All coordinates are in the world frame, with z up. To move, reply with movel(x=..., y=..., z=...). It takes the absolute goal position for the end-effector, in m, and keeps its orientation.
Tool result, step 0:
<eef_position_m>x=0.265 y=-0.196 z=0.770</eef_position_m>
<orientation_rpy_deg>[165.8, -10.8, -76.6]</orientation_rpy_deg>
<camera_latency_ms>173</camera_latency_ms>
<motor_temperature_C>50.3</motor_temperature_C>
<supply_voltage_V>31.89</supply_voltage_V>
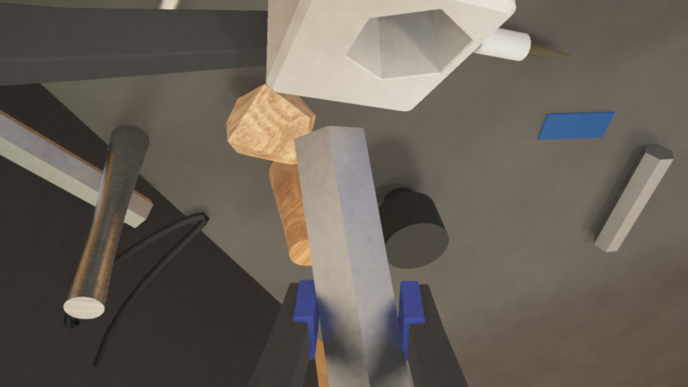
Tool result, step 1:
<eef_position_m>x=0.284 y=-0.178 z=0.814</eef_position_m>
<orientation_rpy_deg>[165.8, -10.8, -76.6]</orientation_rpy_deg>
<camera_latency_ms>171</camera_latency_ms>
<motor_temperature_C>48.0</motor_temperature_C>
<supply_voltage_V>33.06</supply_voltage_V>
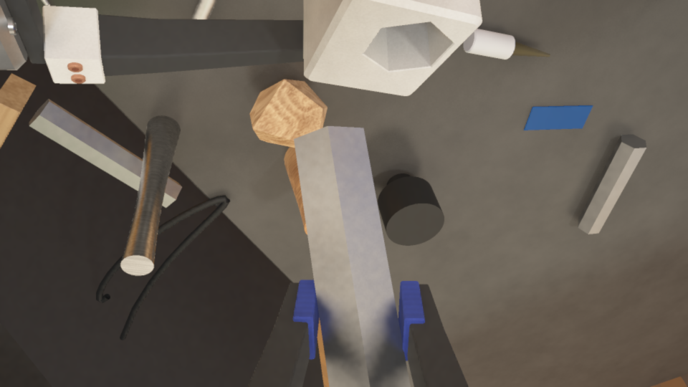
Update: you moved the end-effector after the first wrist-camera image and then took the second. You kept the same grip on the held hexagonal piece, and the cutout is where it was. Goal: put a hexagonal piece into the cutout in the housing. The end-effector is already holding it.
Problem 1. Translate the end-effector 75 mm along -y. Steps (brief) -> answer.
Now at x=0.284 y=-0.178 z=0.814
Move by x=0.000 y=-0.075 z=0.000
x: 0.284 + 0.000 = 0.284
y: -0.178 - 0.075 = -0.253
z: 0.814 + 0.000 = 0.814
Final answer: movel(x=0.284, y=-0.253, z=0.814)

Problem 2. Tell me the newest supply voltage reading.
33.06 V

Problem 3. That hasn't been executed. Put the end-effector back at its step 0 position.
movel(x=0.265, y=-0.196, z=0.770)
